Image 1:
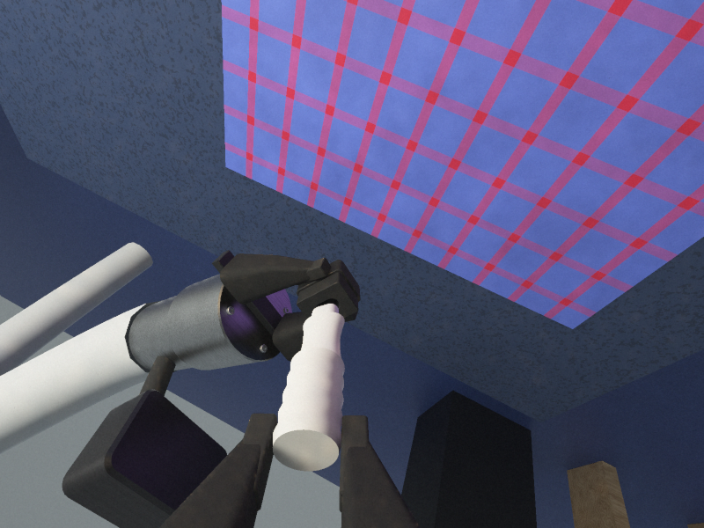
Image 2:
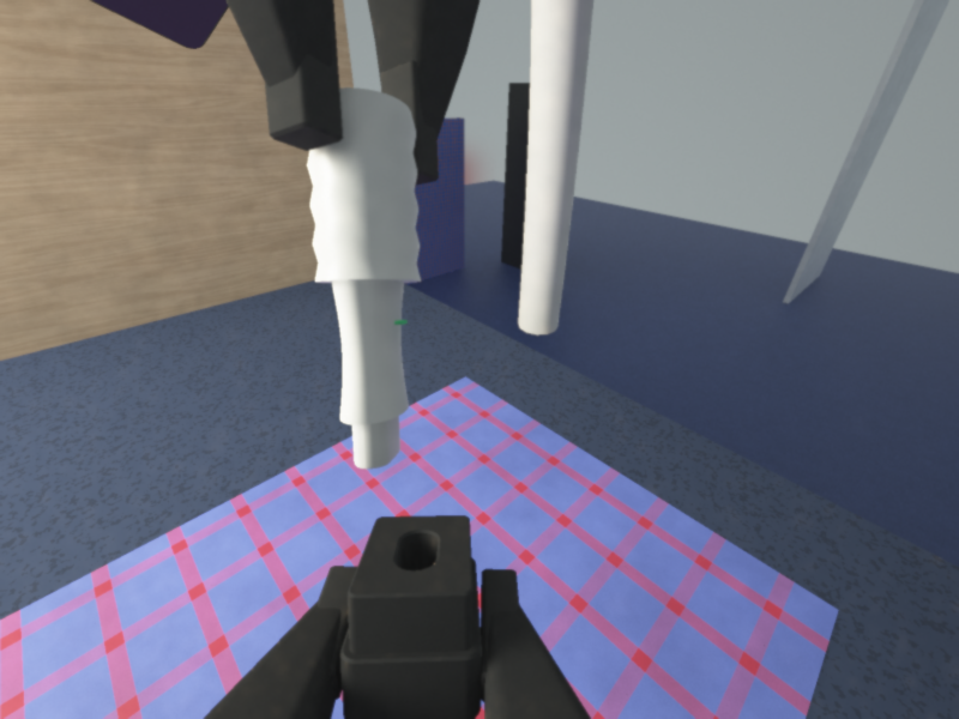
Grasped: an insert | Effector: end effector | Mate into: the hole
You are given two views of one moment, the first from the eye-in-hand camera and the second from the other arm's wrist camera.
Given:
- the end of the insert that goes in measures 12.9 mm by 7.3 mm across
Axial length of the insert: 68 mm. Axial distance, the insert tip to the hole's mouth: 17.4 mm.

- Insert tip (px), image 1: [325, 311]
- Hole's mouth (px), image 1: [327, 307]
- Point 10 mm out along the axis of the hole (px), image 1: [326, 318]
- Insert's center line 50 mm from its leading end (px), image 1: [313, 398]
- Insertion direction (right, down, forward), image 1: [-0.01, -0.45, 0.89]
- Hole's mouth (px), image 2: [417, 548]
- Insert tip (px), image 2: [378, 457]
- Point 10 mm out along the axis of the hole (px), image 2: [417, 501]
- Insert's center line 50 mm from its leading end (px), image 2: [366, 210]
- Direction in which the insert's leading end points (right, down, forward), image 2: [0.01, 0.99, 0.14]
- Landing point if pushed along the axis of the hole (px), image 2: [380, 534]
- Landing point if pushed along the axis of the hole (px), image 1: [327, 291]
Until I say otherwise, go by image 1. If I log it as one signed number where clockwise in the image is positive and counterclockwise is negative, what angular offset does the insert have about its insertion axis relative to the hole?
10.9°
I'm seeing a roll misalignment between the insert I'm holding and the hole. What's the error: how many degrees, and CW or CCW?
10.9° CW
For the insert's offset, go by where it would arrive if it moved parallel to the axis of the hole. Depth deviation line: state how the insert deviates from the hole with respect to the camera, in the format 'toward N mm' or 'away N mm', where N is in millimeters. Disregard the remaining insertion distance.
toward 10.0 mm
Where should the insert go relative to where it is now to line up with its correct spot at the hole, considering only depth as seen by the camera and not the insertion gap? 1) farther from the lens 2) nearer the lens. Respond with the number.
1
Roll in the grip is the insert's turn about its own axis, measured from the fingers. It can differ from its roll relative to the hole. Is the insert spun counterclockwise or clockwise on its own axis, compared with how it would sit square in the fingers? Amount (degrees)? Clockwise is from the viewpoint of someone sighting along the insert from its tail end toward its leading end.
Counterclockwise, 20.7°
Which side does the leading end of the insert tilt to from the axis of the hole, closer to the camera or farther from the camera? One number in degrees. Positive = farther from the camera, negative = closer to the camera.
0.5
